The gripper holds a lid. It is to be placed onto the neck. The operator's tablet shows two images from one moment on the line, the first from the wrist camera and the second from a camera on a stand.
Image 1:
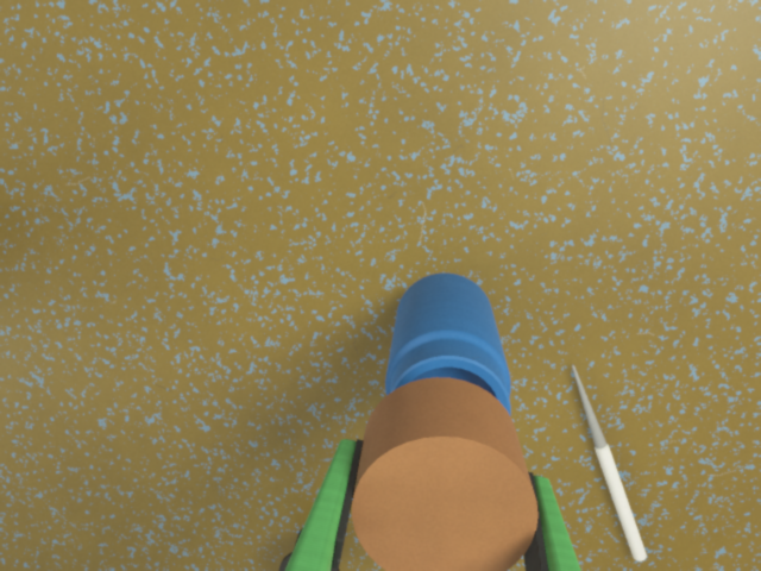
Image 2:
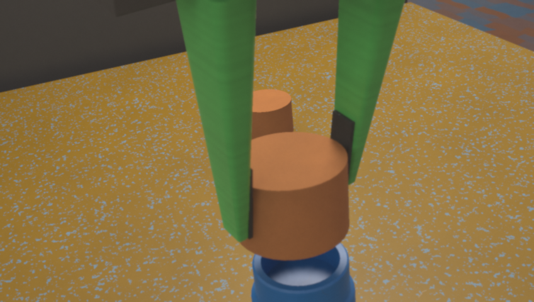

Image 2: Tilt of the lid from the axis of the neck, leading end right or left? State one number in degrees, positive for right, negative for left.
-0.4
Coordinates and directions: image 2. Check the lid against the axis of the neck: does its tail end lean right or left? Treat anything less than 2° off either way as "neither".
neither
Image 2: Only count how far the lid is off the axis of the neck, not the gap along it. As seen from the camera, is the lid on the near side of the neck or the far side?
near
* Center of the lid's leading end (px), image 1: [439, 445]
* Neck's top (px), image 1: [448, 412]
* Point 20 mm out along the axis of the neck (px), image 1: [450, 450]
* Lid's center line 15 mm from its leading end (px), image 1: [441, 479]
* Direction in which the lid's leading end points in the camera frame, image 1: [0.07, -0.31, 0.95]
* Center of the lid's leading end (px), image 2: [292, 225]
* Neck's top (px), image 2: [300, 258]
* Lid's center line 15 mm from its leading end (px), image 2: [289, 191]
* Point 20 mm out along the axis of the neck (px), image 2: [296, 217]
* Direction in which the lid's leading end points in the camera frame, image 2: [0.09, 0.88, 0.47]
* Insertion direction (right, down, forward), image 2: [0.09, 0.87, 0.49]
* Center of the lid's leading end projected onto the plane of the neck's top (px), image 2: [295, 262]
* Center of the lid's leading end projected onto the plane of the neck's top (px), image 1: [439, 411]
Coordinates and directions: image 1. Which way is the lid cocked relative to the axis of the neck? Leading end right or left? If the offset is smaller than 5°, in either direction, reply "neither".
neither
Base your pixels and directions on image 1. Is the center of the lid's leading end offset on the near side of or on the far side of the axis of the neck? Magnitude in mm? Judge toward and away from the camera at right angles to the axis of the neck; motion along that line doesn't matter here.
0.2 mm to the near side
